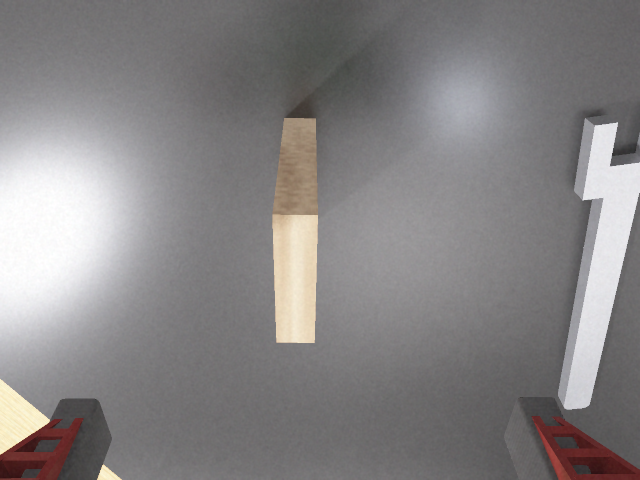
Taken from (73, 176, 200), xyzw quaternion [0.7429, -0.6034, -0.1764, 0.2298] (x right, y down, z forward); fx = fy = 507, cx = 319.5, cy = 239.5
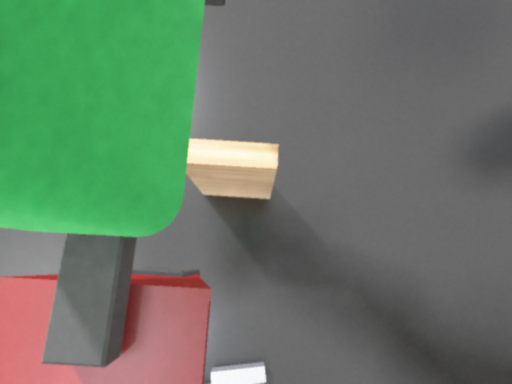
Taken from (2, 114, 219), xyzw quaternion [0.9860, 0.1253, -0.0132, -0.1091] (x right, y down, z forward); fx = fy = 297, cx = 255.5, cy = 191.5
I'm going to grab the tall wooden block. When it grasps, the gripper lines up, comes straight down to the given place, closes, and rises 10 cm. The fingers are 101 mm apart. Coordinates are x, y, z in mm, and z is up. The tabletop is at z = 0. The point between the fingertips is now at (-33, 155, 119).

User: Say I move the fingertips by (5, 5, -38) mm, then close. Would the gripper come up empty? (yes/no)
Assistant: yes

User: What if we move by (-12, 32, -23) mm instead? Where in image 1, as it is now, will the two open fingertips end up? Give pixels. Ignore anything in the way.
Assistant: (21, 364) and (367, 363)

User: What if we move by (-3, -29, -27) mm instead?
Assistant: (233, 362) and (563, 362)

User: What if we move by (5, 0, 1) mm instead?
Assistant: (104, 411) and (519, 409)

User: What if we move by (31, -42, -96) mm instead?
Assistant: (302, 170) and (562, 171)

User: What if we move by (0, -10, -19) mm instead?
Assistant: (165, 366) and (519, 365)

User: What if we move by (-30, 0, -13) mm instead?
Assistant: (122, 444) and (455, 442)
